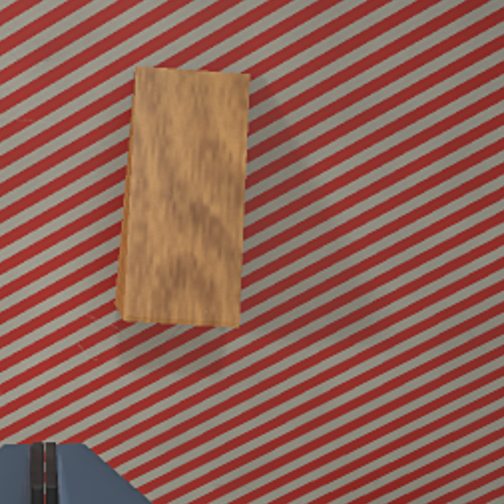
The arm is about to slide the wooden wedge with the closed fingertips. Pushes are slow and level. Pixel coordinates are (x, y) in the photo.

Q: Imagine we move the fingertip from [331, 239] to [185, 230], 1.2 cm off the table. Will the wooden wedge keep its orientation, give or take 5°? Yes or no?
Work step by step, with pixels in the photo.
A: In the photo, it goes mostly left.
The center of mass is at [180, 228].
The push's line passes through the center of mass.
Pushing left, through the center of mass, slides it with almost no turn.
Answer: Yes
